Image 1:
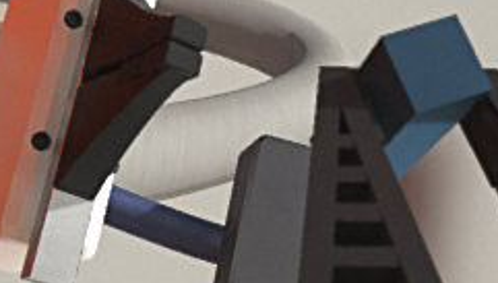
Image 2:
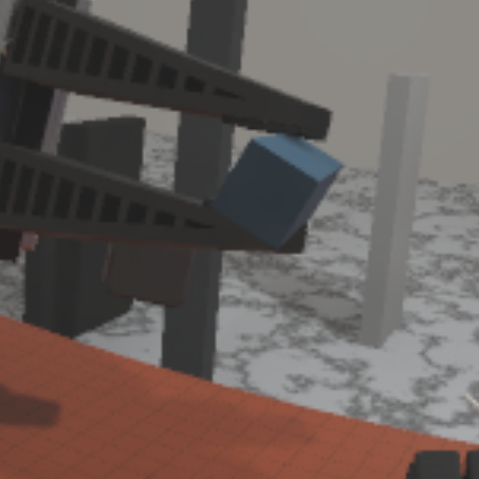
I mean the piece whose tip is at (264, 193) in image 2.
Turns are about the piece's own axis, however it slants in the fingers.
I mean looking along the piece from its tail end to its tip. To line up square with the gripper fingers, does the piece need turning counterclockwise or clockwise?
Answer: Clockwise
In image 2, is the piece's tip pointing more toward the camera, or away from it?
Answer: Toward
